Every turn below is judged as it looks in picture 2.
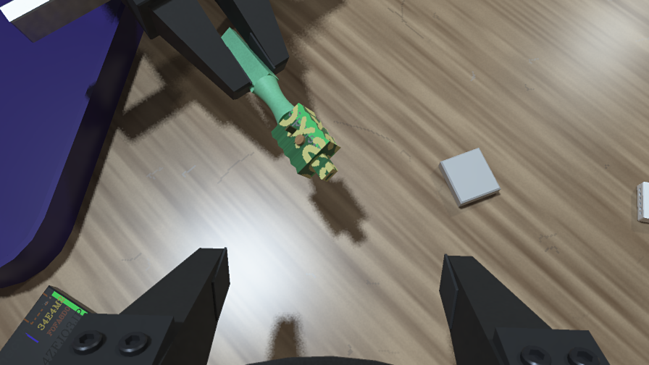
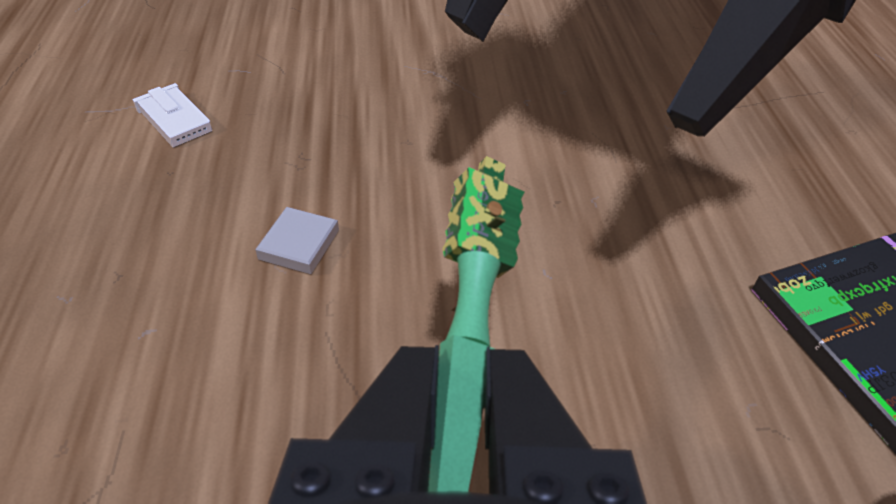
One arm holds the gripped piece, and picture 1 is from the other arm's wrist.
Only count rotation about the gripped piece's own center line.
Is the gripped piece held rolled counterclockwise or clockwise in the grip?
clockwise
